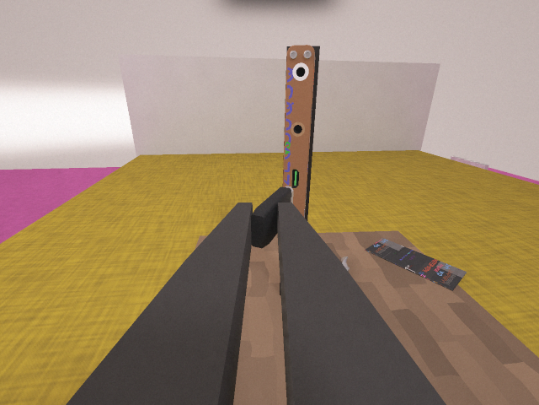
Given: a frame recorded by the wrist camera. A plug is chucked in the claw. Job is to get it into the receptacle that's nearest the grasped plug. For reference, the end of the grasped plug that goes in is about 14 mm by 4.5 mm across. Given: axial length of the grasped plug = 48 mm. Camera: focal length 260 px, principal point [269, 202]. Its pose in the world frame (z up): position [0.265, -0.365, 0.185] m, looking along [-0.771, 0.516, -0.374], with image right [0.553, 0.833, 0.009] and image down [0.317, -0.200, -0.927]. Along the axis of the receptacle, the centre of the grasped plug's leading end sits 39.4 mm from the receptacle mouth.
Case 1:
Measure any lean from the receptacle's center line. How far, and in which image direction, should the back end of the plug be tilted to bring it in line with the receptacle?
11.3° to the right
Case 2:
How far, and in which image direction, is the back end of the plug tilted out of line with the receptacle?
11.3° to the left
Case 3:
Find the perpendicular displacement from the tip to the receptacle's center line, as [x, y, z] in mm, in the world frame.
[0.1, 0.1, 0.0]
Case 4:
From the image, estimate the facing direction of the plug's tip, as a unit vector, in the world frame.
[-0.57, 0.82, -0.01]
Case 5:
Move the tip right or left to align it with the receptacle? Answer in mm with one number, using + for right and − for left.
0
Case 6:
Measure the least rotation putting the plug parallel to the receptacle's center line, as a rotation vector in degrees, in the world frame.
[0, 0, 11]
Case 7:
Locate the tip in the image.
[289, 197]
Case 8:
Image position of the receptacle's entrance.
[295, 178]
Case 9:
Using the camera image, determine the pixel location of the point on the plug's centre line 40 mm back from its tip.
[264, 224]
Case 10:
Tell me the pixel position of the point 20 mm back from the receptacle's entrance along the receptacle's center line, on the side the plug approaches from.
[292, 187]
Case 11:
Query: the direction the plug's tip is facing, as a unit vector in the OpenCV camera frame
[0.37, -0.34, 0.87]
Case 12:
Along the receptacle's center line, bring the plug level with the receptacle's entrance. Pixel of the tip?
[295, 178]
